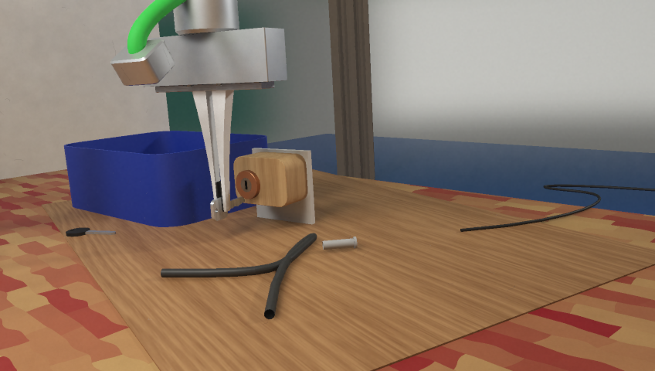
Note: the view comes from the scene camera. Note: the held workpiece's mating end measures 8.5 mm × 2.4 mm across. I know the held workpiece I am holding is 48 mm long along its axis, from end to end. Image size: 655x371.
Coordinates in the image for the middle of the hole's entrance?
(246, 185)

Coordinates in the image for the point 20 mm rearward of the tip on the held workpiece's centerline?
(231, 204)

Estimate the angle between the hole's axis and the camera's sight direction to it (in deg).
44.8°

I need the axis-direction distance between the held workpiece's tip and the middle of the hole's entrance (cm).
0.52 cm

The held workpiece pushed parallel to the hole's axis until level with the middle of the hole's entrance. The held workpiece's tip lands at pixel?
(247, 199)

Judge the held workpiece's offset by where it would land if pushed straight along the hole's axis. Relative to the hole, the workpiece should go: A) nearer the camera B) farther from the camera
A

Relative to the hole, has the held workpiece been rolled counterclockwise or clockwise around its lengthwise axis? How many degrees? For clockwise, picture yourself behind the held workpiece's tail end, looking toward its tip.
Unclear from this view: probably between 28.0° clockwise and 10.0° counterclockwise. A closer look or another angle would help.

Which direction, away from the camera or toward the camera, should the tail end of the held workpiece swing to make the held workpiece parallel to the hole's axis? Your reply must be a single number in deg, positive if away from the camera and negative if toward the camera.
6.2

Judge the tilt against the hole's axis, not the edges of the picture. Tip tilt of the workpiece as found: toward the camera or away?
As found, the tip is tilted 6.2° away from the camera.

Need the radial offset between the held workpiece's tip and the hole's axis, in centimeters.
1.45 cm
